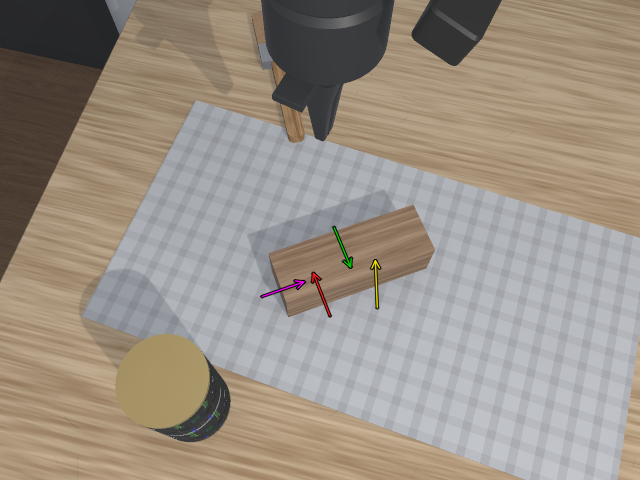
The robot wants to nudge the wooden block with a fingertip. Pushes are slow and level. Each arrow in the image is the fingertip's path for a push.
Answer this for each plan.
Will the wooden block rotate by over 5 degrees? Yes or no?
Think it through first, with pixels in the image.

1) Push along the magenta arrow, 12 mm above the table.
Center of mass: (350, 261)
Path: (261, 296) to (303, 282)
The line of the push goes through the center of mass.
That leaves almost no lever to turn it.
Answer: No
